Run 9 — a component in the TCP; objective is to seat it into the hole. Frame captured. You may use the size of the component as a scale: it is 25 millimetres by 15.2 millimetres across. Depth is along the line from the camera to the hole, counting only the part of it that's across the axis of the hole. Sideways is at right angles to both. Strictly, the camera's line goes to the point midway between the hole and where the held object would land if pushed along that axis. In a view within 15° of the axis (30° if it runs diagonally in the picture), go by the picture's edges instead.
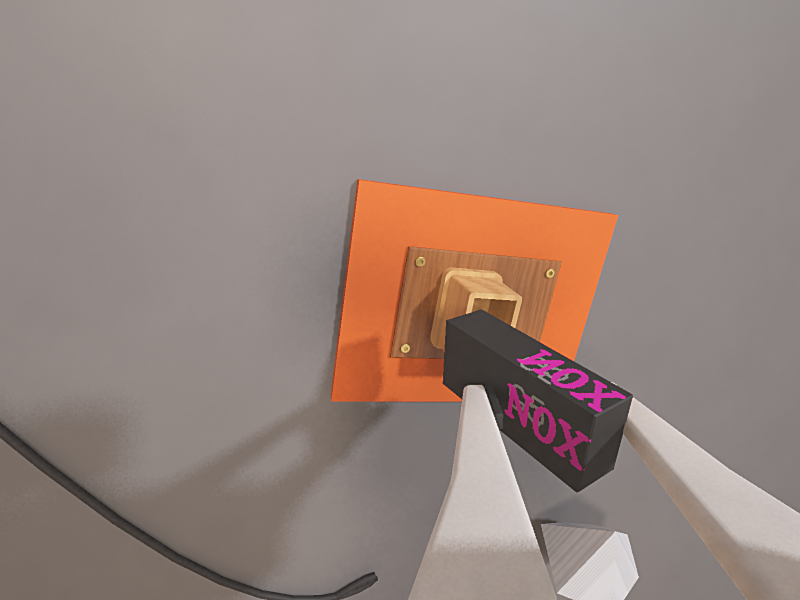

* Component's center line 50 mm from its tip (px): (581, 428)
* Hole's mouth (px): (488, 332)

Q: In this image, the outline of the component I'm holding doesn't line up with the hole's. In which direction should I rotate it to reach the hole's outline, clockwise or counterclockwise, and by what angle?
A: Clockwise, 11°.

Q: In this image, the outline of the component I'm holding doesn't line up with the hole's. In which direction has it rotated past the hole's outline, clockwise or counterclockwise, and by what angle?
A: Counterclockwise, 11°.

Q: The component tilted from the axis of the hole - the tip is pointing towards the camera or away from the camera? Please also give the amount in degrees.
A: Towards, 15 degrees

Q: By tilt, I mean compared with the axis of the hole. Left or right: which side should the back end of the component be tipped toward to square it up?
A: Left

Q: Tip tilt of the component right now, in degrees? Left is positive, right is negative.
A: +12°

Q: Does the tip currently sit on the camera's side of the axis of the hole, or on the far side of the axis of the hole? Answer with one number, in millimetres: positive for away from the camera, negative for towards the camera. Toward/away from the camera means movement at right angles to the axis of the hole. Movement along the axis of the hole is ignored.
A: -16

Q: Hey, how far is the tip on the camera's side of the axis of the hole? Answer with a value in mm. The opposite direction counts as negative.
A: 16
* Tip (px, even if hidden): (461, 346)
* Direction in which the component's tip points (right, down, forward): [-0.54, -0.36, 0.76]
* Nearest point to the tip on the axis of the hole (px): (508, 352)
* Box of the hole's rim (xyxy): [460, 297, 517, 364]
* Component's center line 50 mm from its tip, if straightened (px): (532, 433)
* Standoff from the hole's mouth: 18 mm
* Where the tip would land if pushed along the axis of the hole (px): (444, 325)
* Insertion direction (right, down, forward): [-0.24, -0.35, 0.90]
